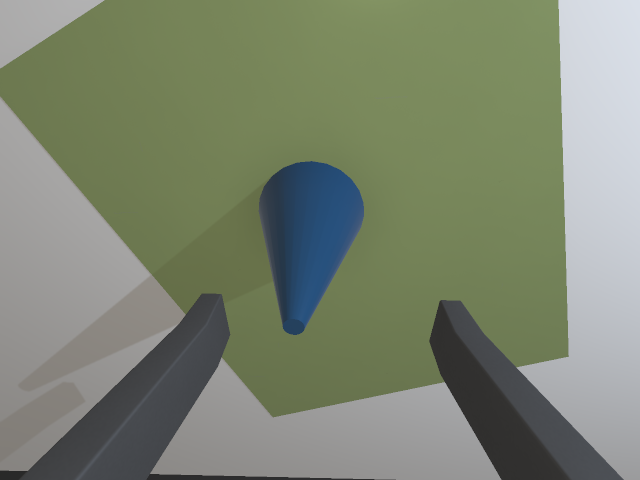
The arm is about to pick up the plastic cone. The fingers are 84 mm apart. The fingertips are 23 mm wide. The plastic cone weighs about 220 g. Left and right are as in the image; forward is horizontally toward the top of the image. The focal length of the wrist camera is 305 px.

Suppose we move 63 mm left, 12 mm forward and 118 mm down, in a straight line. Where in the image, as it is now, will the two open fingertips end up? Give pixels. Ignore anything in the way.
[187, 184] and [302, 186]

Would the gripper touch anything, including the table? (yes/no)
yes

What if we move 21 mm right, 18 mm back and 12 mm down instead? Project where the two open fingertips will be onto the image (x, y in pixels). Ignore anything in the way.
[284, 326] and [465, 332]

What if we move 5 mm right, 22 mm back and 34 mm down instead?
[260, 301] and [417, 305]
